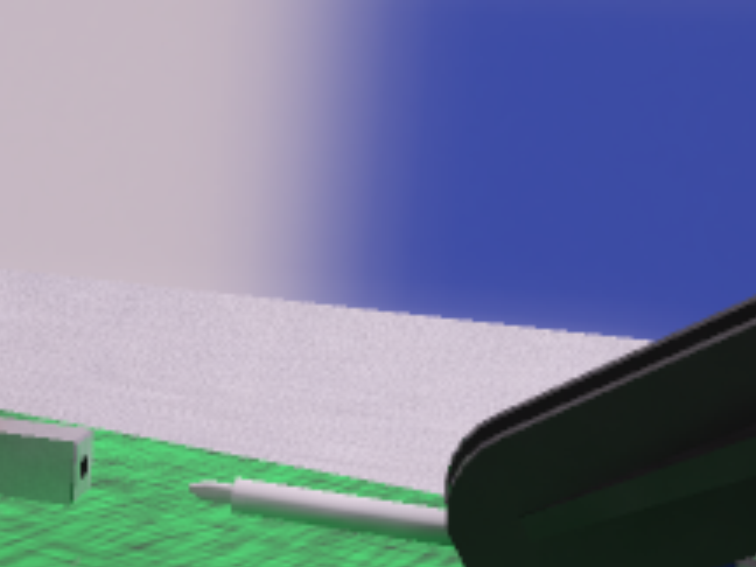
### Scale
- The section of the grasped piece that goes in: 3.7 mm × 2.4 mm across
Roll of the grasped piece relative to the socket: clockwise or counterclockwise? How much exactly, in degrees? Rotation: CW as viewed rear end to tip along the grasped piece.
Unclear from this view: somewhere between 40.0° clockwise and 16.0° counterclockwise. A closer look or another angle would help.

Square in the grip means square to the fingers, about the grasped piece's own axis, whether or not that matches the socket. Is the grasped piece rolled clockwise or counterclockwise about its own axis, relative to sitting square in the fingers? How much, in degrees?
Unclear from this view: probably between 28.0° clockwise and 27.0° counterclockwise. A closer look or another angle would help.

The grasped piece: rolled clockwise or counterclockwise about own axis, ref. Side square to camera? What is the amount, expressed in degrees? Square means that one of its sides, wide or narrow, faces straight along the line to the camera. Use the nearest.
Can't tell exactly from this view: probably between 20.0° clockwise and 36.0° counterclockwise. A closer look or another angle would help.

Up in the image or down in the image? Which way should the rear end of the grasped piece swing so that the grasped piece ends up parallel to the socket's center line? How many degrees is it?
up, 1.2°

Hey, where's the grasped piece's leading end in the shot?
(190, 488)

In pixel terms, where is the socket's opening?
(83, 466)

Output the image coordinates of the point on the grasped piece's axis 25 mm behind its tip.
(394, 519)

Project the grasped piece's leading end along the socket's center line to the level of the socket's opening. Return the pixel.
(79, 473)

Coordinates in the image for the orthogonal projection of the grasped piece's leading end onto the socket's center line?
(193, 481)

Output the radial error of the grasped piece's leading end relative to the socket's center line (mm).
2.4 mm
